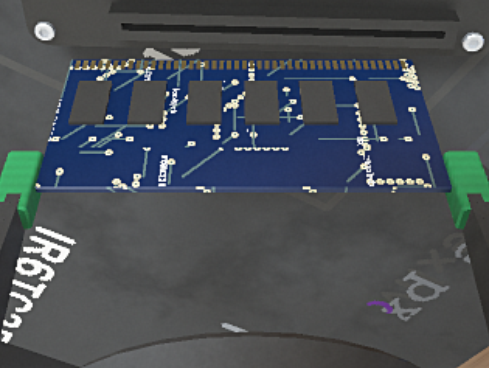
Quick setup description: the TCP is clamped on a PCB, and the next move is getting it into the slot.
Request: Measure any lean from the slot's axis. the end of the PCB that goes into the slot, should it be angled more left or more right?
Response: right
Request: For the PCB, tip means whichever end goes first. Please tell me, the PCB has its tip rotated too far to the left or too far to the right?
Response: Too far to the left.
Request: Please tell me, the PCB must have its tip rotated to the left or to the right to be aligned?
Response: To the right.
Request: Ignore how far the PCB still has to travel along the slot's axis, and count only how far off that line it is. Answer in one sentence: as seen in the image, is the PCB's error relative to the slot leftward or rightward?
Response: Its error is leftward.
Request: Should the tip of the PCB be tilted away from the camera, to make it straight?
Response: Yes
